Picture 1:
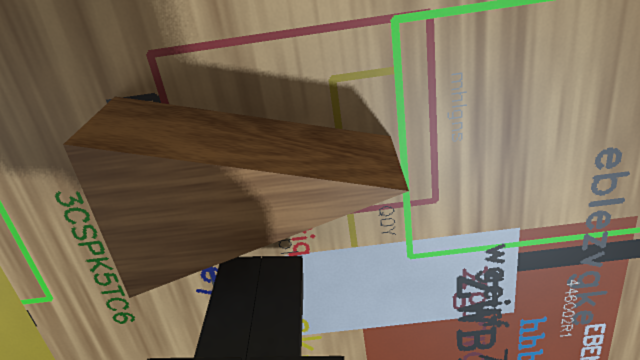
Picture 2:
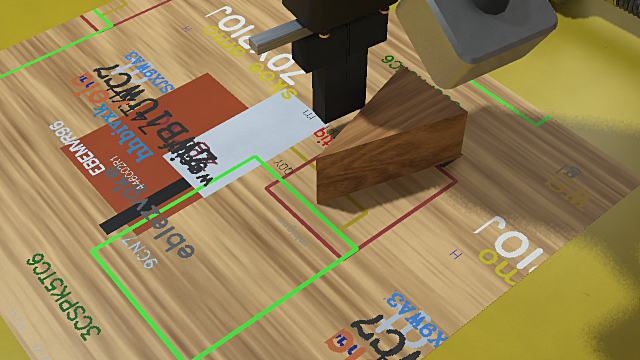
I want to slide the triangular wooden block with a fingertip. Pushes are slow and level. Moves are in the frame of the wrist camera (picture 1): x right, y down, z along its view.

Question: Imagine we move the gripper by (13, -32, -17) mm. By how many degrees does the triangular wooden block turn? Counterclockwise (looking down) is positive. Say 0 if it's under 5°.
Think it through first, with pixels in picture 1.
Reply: The push goes from (263, 268) to (302, 168).
In picture 1, it goes mostly up.
The center of mass is at (212, 183). Projected to the push's height, it's at (215, 174).
The push's line passes right of the center of mass.
Pushing up, right of the center of mass, turns it counterclockwise.
Answer: 28
